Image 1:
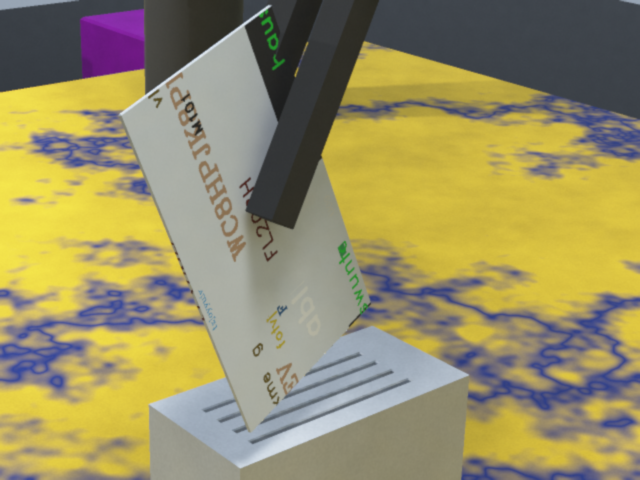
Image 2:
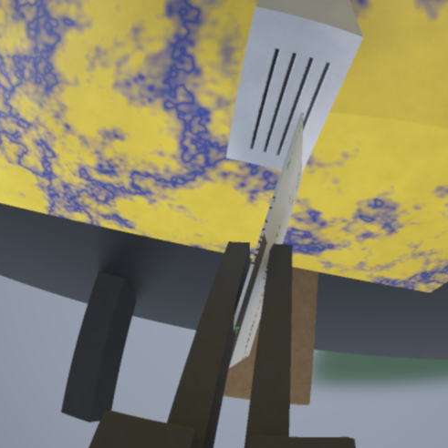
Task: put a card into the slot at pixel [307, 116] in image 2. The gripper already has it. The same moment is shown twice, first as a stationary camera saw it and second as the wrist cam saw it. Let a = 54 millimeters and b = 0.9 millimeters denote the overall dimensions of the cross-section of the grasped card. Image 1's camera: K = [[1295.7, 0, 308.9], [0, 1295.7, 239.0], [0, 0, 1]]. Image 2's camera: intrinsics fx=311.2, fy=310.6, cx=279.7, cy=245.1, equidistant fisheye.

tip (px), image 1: (313, 365)
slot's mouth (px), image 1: (334, 409)
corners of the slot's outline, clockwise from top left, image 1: (251, 439), (405, 379), (409, 381), (255, 442)
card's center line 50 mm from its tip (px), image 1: (250, 195)
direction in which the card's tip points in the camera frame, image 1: [0.30, 0.84, 0.45]
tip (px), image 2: (301, 152)
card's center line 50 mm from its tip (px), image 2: (265, 267)
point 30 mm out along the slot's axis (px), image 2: (304, 162)
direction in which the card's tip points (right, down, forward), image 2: [0.28, -0.93, 0.23]
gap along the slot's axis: 0.0155 m
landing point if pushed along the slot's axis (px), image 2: (303, 130)
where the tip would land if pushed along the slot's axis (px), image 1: (311, 419)
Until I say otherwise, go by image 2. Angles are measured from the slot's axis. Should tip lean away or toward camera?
away
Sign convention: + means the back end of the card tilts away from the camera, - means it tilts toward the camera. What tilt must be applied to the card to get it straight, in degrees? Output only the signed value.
-17
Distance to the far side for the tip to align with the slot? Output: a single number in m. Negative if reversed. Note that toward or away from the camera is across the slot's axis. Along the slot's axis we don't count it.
-0.0080
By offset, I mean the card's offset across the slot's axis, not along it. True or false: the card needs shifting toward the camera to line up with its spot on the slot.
True
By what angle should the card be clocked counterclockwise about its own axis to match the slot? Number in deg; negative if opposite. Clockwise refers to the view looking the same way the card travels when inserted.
-13
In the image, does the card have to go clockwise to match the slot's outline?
Yes.
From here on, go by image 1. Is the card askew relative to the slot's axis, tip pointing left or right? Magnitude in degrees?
right, 18°
